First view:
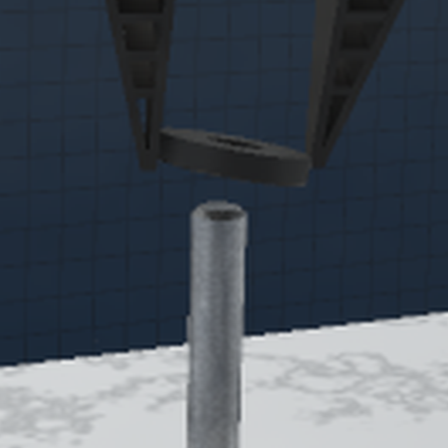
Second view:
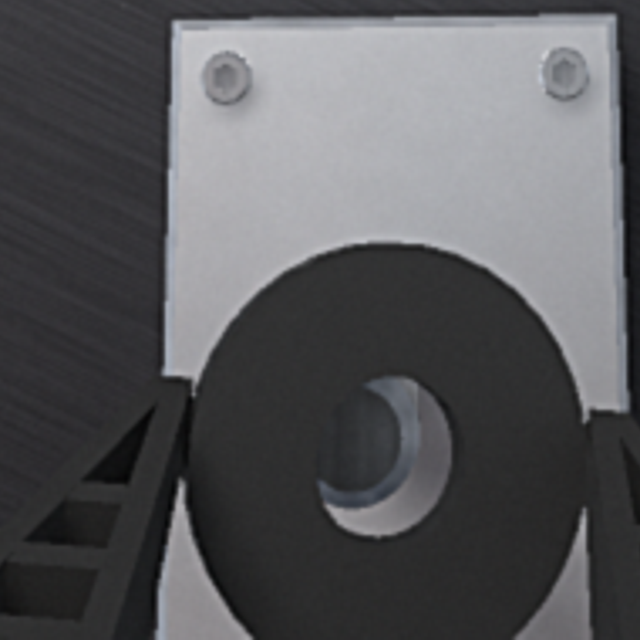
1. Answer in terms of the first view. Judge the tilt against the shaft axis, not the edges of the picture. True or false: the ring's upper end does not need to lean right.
true
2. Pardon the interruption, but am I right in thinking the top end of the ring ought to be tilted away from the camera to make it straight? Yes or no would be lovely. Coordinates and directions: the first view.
No
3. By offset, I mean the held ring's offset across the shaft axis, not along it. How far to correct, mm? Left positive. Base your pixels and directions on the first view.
2 mm
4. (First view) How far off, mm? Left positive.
-2 mm
